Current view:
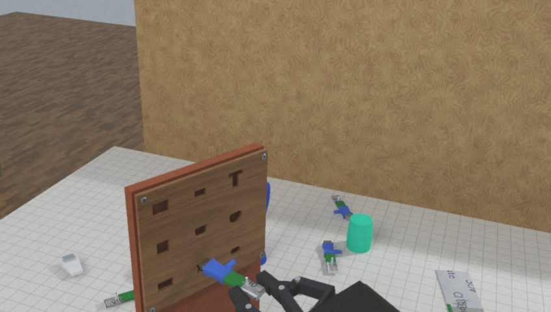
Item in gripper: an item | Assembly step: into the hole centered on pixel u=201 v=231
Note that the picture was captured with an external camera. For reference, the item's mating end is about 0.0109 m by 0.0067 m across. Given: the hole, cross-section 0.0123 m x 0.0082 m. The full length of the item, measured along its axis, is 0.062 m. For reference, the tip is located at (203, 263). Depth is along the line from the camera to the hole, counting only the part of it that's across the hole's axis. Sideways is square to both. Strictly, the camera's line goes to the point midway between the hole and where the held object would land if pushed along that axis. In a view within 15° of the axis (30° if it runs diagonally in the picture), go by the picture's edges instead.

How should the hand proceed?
Swing the item's rear end 7 degrees toward the bottom of the picture and 7 degrees toward the viewer, pivoting on its tip. Turn it 11 degrees clockwise, as seen from its rear end. Shift the item 20.2 mm toward the top of the picture and 21.2 mm toward the viewer. Then slide it straight in.
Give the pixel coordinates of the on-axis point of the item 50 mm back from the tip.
(249, 288)
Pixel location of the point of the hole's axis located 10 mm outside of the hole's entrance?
(208, 236)
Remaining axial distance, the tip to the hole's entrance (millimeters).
4.2 mm
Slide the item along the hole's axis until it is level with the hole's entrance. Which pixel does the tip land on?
(200, 261)
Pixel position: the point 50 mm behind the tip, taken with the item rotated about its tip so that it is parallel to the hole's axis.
(241, 292)
